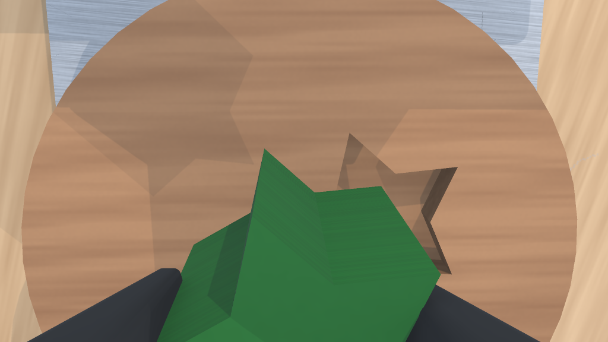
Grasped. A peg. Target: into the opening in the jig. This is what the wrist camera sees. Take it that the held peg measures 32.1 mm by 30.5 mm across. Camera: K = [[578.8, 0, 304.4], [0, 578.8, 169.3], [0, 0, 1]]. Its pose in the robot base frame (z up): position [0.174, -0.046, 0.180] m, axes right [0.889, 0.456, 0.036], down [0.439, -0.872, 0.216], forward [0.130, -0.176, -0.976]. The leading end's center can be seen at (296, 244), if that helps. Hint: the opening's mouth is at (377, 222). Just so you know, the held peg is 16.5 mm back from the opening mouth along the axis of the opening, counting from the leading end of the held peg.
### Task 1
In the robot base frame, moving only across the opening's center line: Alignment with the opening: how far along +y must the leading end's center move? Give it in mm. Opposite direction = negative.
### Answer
+5.8
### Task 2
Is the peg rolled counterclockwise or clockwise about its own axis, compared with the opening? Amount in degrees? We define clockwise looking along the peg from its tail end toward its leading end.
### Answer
1° clockwise
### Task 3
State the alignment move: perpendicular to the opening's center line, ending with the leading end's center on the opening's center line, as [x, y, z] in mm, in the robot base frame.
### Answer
[15.2, 5.8, 0.0]
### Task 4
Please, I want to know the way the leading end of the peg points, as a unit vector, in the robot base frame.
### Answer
[0.00, 0.00, -1.00]
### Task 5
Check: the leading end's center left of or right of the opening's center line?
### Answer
Left
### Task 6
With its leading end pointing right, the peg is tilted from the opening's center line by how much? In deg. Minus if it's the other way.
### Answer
0
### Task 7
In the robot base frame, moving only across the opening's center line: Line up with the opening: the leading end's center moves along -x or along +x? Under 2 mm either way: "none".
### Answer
+x
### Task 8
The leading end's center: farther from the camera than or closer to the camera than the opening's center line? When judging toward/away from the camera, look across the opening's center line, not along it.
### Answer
Closer
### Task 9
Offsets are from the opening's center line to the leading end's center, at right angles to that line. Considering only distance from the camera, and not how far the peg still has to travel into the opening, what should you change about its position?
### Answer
Move it farther from the camera
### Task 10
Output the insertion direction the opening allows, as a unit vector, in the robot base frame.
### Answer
[0.00, 0.00, -1.00]
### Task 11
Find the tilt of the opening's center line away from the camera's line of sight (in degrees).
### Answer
20
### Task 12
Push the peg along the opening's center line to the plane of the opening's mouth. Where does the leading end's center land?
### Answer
(294, 215)
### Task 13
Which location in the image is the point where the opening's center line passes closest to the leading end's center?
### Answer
(393, 253)
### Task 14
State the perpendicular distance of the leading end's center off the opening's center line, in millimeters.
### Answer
16.3
